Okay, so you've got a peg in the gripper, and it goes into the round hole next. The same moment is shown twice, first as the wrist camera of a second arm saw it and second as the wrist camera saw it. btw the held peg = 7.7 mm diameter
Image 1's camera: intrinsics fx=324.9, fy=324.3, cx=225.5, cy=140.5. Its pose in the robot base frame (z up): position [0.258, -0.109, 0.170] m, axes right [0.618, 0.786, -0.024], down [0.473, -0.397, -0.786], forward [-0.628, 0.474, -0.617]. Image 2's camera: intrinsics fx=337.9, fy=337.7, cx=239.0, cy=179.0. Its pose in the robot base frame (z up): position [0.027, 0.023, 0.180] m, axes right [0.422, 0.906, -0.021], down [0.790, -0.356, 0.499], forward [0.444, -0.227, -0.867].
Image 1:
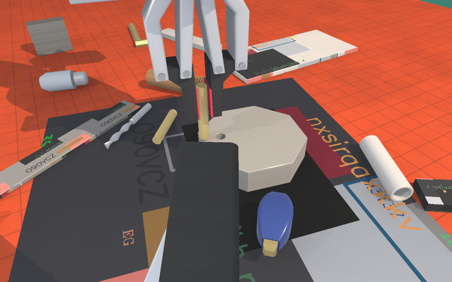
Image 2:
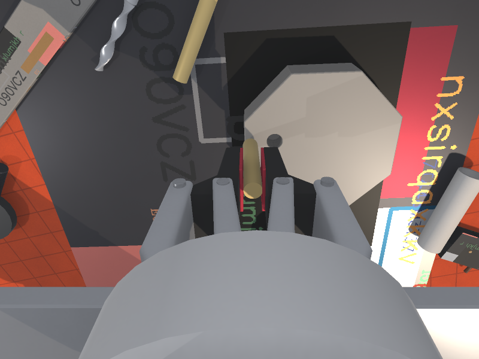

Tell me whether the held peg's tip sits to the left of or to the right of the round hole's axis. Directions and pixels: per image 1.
left

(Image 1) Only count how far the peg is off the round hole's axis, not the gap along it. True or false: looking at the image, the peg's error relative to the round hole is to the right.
False

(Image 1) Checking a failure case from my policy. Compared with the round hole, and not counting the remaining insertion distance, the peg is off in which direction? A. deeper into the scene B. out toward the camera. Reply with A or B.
B
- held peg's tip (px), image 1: [204, 139]
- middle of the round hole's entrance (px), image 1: [220, 136]
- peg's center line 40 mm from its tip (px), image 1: [201, 93]
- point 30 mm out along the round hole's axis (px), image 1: [218, 102]
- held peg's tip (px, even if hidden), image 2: [250, 142]
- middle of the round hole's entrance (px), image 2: [274, 141]
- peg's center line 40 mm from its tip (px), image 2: [252, 183]
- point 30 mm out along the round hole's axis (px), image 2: [279, 168]
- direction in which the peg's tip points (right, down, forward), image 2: [0.00, -0.51, 0.86]
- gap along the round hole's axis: 0.2 mm
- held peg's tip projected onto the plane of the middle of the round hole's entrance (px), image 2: [250, 142]
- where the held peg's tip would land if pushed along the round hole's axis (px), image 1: [204, 139]
